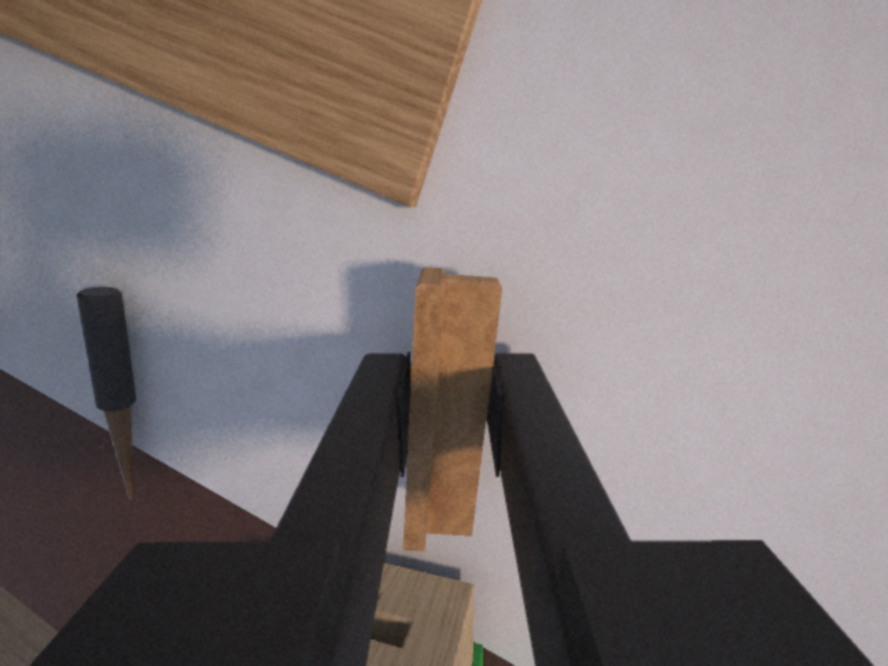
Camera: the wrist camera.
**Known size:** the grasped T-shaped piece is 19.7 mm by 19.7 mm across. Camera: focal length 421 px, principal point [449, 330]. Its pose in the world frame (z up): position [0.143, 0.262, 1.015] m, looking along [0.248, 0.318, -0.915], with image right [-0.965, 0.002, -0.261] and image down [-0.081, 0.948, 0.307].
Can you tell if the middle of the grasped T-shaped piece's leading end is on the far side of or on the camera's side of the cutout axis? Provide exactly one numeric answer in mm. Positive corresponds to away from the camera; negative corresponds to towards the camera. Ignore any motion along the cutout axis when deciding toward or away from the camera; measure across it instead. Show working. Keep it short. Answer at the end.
Tip at [438, 527], cutout at [376, 625]
Gap along the axis ≈ 33.9 mm
Pushed straight in, it lands at [439, 610]
Its miss has a component of 7.0 px away from the camera
Scale that way ≈ 2.98 px/mm
Offset = 7.0 / 2.98 = 2.3 mm
Answer: +2.3

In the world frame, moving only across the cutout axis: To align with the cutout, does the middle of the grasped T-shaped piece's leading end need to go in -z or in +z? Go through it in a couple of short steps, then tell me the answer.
Move right ≈ -20.4 mm, along [-0.92, 0.00, -0.39]
Move away from the camera ≈ -2.3 mm, along [0.39, 0.00, -0.92]
z: -20.4 × -0.39 + -2.3 × -0.92 = 10.1 mm
Answer: +z

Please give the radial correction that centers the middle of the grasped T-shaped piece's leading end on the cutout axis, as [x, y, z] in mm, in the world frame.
[17.9, 0.0, 10.1]

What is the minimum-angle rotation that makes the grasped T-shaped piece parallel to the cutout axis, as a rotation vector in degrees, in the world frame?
[0, 0, 5]

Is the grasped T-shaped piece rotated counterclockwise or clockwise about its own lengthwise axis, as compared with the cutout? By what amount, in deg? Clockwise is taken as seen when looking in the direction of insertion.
Counterclockwise, 15 degrees

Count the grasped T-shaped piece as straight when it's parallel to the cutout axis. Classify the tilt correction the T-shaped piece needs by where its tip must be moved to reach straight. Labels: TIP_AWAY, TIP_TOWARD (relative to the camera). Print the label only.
TIP_TOWARD

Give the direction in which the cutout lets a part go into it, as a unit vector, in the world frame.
[0.00, 1.00, 0.00]
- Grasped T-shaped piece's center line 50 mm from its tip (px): [451, 378]
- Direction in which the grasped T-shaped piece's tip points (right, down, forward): [-0.08, 0.94, 0.34]
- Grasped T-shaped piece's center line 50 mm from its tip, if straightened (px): [436, 375]
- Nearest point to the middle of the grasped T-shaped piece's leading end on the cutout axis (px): [369, 540]
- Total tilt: 5 degrees
